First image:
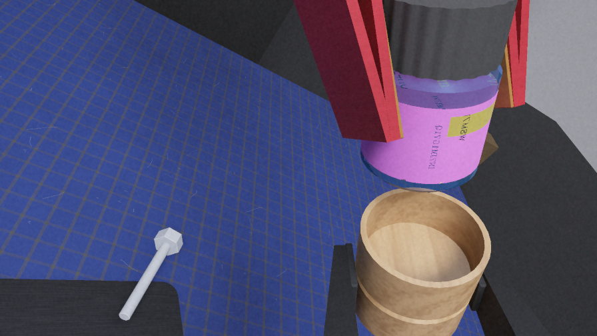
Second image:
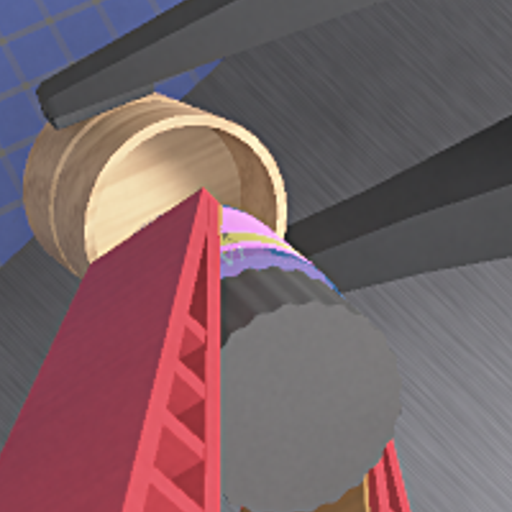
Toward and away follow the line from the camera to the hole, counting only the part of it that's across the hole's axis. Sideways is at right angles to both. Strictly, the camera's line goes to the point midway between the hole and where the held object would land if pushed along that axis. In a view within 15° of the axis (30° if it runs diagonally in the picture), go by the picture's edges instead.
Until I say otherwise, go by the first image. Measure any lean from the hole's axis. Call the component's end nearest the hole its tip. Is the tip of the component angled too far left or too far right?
Too far right

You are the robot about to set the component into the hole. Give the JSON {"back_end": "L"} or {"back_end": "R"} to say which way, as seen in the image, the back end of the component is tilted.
{"back_end": "L"}

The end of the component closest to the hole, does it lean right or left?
It leans right.

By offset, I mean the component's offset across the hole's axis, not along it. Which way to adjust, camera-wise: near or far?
Near.

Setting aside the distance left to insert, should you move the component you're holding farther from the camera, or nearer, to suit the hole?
Nearer

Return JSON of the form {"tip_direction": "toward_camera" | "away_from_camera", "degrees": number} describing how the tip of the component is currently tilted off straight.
{"tip_direction": "toward_camera", "degrees": 6}

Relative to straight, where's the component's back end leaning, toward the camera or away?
It's leaning away from the camera.

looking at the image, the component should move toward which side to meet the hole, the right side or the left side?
the right side

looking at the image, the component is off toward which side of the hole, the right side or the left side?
the left side
